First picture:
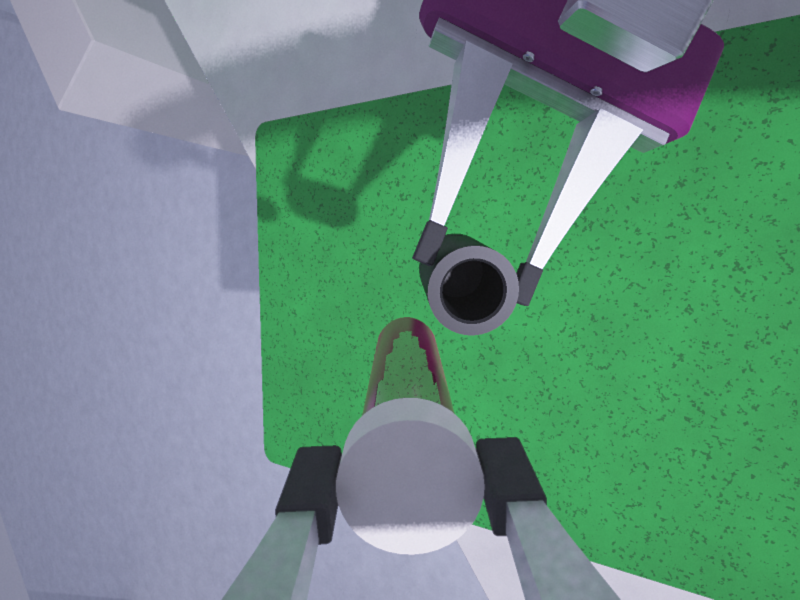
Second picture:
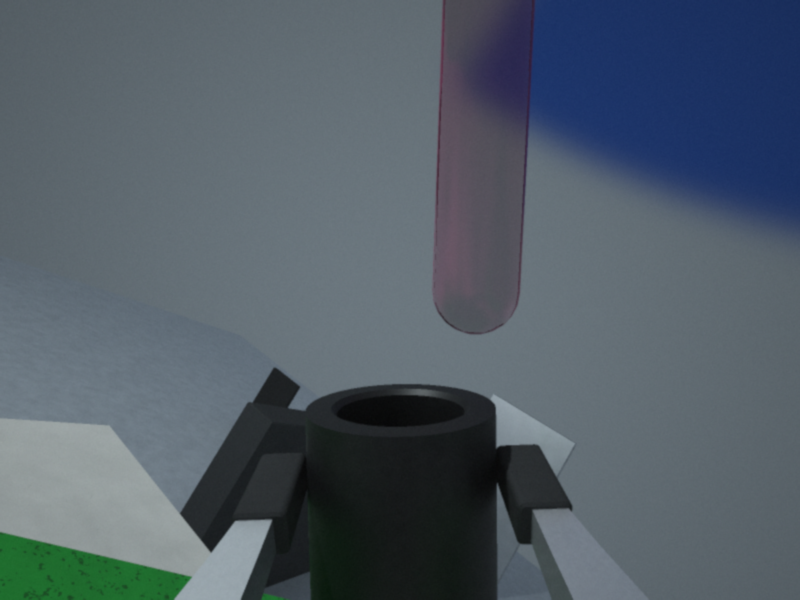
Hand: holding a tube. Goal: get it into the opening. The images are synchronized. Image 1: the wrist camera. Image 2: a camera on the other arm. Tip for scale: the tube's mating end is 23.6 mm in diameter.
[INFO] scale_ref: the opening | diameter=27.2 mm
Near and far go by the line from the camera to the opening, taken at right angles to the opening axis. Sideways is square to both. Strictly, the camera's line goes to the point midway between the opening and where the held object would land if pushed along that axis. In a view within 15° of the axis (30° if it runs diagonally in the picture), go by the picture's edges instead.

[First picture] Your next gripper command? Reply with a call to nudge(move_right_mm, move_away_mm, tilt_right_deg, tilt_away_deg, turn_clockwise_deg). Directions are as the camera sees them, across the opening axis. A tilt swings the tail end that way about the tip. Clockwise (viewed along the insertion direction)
nudge(34.3, -4.5, 1, 3, 0)
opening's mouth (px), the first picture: (473, 291)
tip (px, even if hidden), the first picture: (406, 338)
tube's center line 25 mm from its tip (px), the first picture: (406, 357)
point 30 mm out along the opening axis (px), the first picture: (487, 308)
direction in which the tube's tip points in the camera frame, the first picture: [0.00, -0.19, 0.98]
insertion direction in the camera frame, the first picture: [-0.03, -0.24, 0.97]
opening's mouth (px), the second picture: (400, 404)
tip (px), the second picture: (473, 333)
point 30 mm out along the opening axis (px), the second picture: (398, 264)
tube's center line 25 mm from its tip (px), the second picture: (477, 241)
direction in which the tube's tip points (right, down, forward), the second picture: [-0.03, 1.00, 0.08]
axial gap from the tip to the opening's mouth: 0.0119 m
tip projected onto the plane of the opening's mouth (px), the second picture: (474, 376)
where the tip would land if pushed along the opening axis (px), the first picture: (405, 330)

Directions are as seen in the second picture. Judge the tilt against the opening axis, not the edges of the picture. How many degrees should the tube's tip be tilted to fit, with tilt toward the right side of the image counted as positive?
2.9°

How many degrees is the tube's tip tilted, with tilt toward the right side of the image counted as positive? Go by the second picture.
-2.9°

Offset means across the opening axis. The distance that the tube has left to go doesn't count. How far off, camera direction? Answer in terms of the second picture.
29.7 mm too far from the camera.
